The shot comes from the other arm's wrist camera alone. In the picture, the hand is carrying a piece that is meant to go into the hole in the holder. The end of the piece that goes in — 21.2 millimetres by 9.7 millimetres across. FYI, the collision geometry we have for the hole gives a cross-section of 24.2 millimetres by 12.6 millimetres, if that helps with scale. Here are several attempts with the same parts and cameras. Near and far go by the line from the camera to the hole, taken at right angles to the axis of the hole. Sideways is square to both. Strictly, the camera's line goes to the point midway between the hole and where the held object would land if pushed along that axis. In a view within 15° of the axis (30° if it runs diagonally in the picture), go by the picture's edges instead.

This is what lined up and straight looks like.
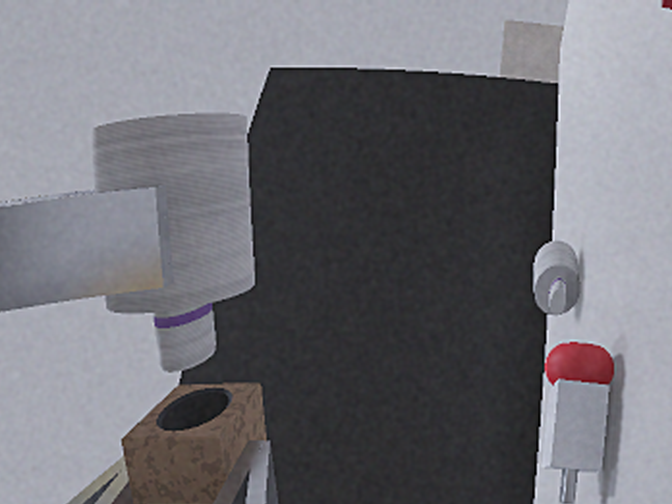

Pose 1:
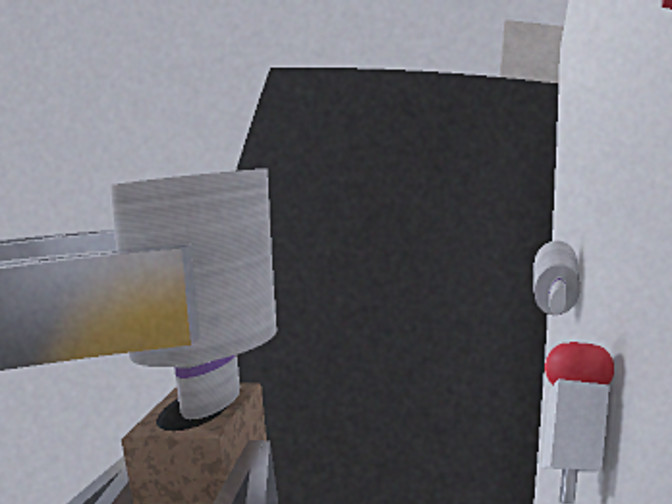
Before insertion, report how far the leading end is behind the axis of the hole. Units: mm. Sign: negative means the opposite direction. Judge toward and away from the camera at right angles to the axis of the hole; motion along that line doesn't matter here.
+1.6
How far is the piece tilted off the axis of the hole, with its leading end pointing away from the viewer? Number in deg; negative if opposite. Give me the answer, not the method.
0.0
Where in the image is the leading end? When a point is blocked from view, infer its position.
(211,402)
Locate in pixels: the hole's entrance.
(195,407)

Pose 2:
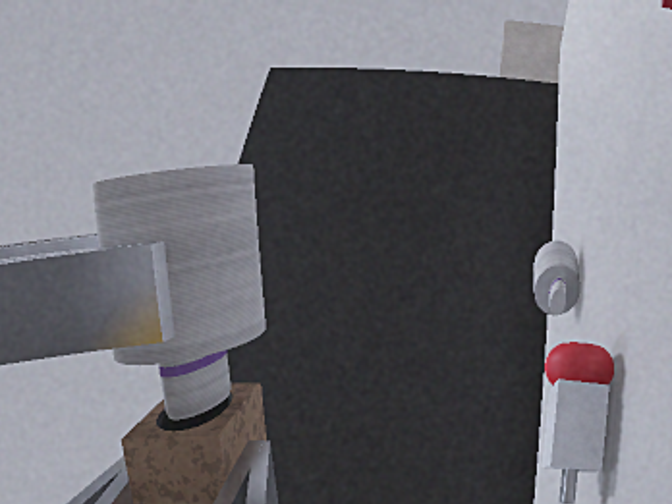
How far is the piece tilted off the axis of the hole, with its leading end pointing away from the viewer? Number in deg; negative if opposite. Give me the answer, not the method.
-1.6
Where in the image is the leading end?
(200,402)
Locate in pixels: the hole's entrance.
(195,407)

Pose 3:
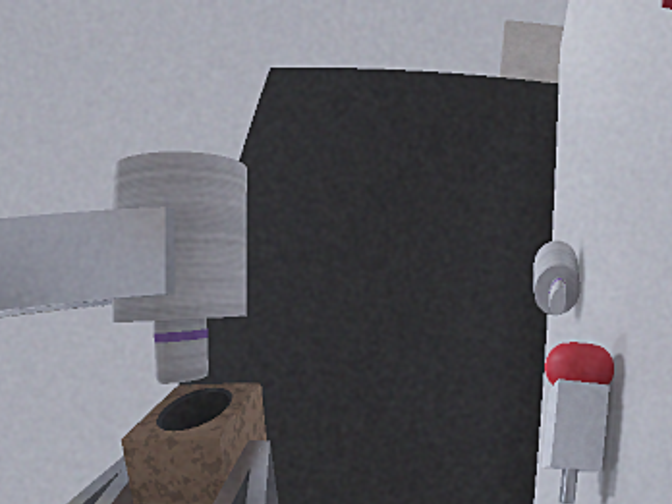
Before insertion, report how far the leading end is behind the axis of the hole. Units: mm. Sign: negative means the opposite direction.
+13.1
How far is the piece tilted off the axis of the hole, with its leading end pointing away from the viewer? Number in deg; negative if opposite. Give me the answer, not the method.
-10.4
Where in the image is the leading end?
(183,378)
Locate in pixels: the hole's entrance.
(195,407)
